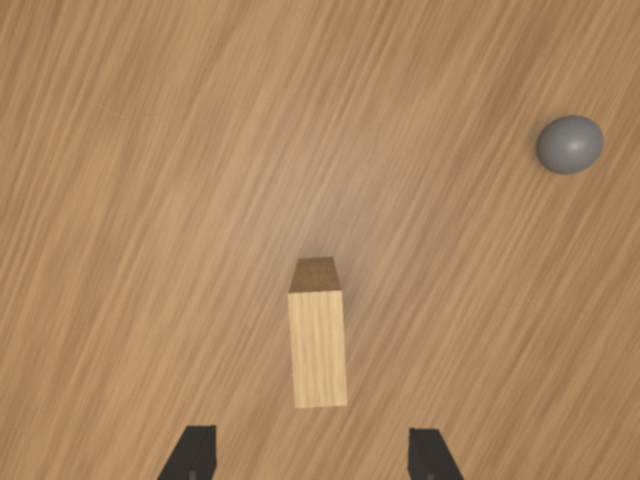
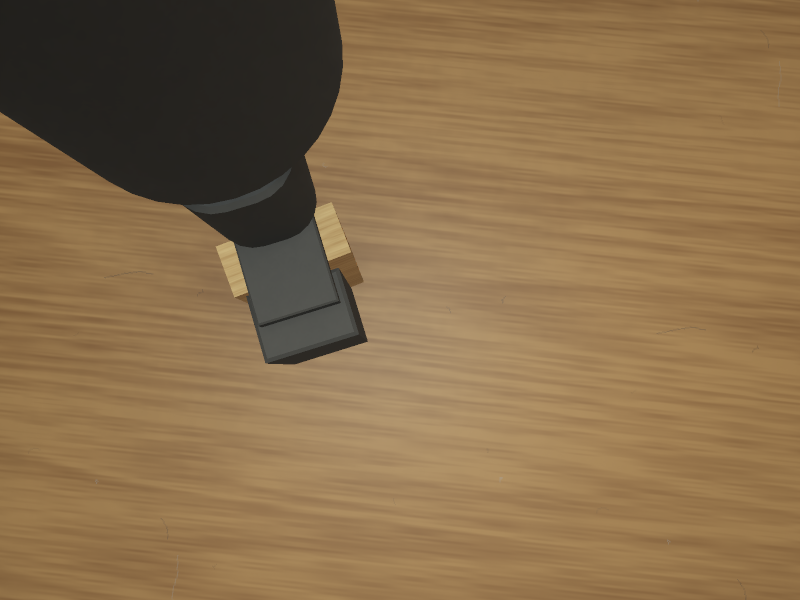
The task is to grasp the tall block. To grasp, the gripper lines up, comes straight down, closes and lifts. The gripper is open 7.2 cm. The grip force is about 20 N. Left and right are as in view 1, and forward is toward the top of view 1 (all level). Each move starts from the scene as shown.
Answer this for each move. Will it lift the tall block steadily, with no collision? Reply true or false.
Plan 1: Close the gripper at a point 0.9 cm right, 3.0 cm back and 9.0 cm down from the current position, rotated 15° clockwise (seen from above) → false
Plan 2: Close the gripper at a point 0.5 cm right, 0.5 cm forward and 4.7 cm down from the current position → false
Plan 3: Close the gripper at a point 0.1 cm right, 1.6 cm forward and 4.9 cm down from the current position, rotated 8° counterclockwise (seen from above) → false
